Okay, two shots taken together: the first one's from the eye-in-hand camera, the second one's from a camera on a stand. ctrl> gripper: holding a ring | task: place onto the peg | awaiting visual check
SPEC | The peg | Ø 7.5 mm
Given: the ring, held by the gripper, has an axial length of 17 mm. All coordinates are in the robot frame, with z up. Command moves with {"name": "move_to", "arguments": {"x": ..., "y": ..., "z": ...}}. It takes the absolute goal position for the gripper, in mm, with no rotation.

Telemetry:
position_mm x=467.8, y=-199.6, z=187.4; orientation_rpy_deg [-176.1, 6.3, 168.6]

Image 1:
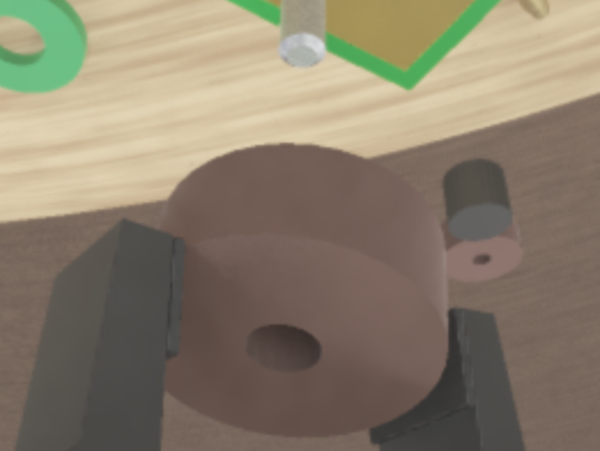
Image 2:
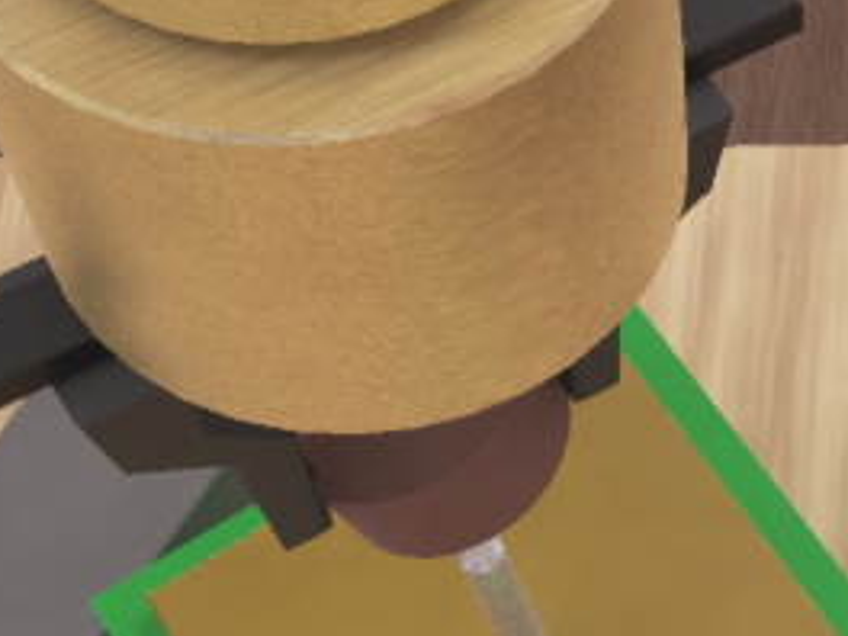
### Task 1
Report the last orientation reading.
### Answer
[-176.1, 6.3, 168.6]

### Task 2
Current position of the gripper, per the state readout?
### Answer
x=467.8, y=-199.6, z=187.4

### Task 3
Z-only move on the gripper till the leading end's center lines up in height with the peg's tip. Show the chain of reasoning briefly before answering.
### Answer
Now at x=467.8, y=-199.6, z=187.4
Move by x=0.0, y=0.0, z=-34.6
x: 467.8 + 0.0 = 467.8
y: -199.6 + 0.0 = -199.6
z: 187.4 - 34.6 = 152.8
=> {"name": "move_to", "arguments": {"x": 467.8, "y": -199.6, "z": 152.8}}
